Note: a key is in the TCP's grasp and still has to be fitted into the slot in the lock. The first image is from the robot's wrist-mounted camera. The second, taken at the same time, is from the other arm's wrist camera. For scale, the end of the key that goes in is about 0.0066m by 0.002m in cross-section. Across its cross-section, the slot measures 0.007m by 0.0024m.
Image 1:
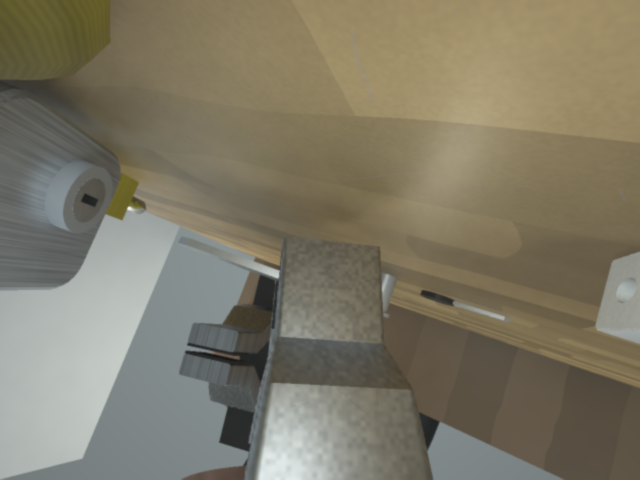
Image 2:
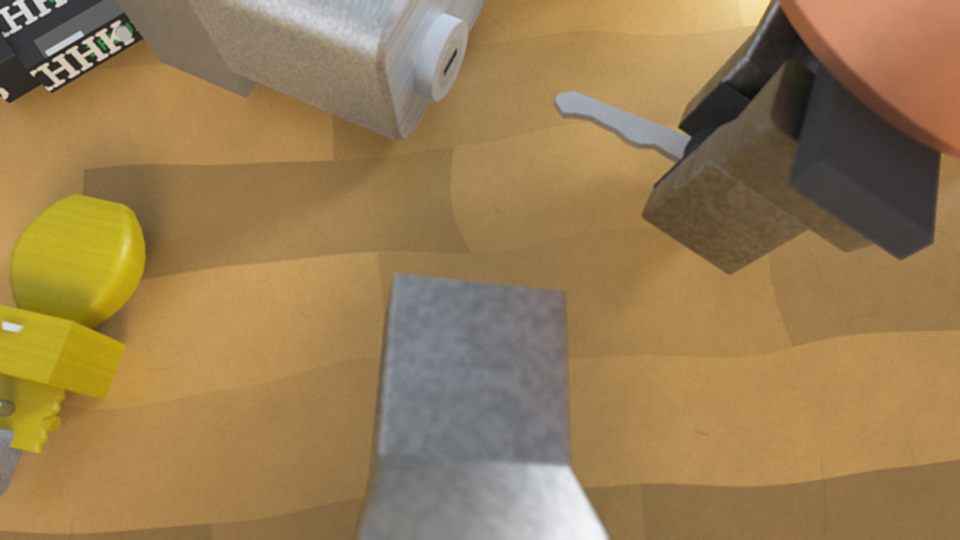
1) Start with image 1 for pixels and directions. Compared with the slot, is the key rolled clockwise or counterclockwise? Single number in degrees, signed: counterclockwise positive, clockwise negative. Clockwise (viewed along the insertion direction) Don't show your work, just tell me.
-7
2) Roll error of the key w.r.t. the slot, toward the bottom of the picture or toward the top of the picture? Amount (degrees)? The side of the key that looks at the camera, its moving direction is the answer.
Up, 7°
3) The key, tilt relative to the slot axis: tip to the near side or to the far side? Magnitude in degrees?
0°
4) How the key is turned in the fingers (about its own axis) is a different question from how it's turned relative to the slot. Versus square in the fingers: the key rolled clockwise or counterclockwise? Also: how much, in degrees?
Counterclockwise, 10°
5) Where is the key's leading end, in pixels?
(180, 240)
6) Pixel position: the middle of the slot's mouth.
(89, 200)
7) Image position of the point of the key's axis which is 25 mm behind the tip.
(267, 272)
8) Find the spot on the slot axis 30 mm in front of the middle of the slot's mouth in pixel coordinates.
(196, 239)
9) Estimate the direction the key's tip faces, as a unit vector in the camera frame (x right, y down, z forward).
[-0.94, -0.35, -0.04]
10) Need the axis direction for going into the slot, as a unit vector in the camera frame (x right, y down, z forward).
[-0.94, -0.35, -0.04]
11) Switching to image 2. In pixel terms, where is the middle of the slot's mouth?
(450, 61)
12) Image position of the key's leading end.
(555, 99)
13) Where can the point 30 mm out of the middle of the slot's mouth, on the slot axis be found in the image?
(570, 110)
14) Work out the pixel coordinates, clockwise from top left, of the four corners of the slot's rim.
(456, 47), (457, 53), (443, 76), (443, 70)
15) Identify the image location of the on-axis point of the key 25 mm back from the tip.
(661, 142)
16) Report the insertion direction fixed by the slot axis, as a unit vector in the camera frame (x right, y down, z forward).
[-0.91, -0.40, 0.14]
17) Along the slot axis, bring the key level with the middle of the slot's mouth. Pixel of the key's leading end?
(449, 57)
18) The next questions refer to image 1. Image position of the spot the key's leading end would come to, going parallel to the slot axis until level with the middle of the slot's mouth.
(87, 206)
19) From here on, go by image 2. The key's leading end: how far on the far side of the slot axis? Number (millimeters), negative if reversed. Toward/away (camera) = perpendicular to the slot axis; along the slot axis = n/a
-1.6
